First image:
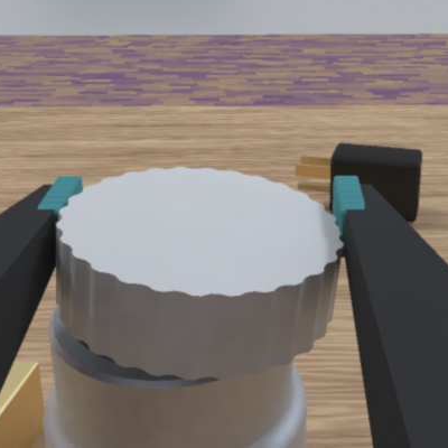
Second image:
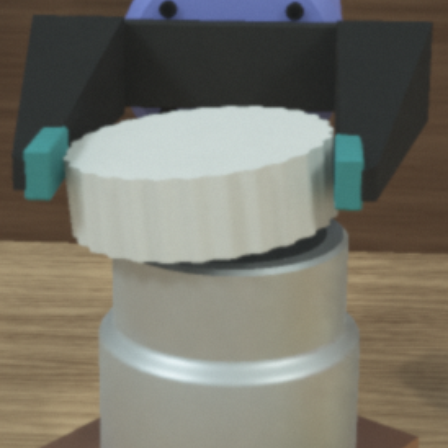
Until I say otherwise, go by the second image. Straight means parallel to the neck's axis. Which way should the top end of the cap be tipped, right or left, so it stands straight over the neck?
It should be tipped right.
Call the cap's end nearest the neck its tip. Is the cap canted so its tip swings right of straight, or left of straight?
Right
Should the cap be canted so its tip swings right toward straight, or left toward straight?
Left
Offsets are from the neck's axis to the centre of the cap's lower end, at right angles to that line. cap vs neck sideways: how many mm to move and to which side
5.1 mm, right
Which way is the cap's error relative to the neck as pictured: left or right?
Left
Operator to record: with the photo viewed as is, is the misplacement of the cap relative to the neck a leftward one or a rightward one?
Leftward
